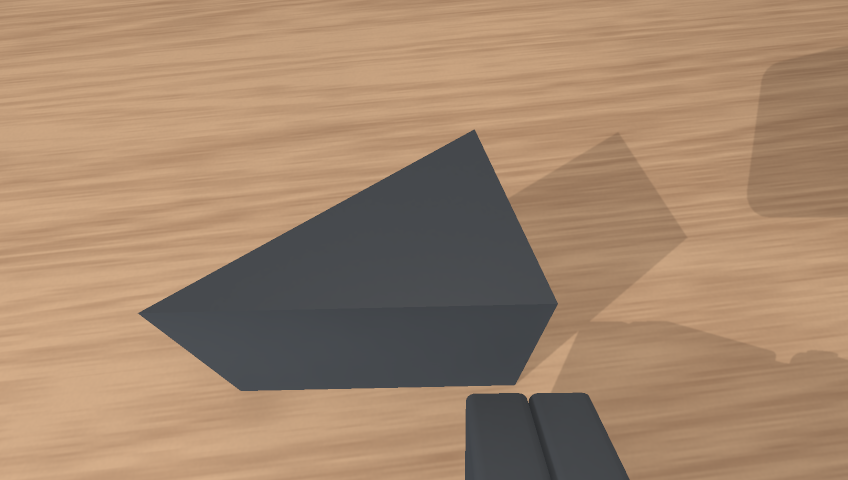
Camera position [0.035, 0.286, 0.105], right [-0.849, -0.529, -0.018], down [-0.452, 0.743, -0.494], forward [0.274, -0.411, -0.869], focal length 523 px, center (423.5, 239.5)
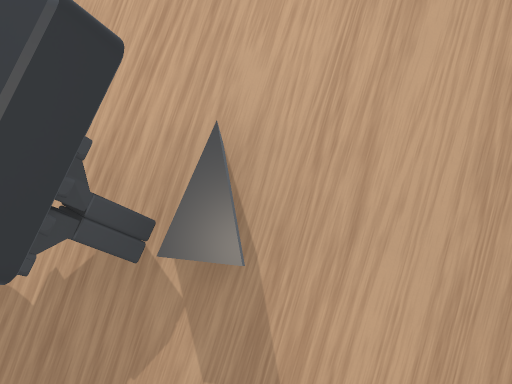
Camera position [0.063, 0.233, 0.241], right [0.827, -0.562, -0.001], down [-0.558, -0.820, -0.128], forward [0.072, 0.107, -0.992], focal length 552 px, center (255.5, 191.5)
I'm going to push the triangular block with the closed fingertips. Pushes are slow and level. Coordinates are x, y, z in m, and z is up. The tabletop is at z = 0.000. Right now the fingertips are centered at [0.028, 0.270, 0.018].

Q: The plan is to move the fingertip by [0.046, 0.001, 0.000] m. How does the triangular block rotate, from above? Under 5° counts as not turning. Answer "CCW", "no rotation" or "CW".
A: CW

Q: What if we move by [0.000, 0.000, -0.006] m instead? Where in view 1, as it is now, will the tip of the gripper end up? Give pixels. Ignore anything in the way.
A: [518, 465]
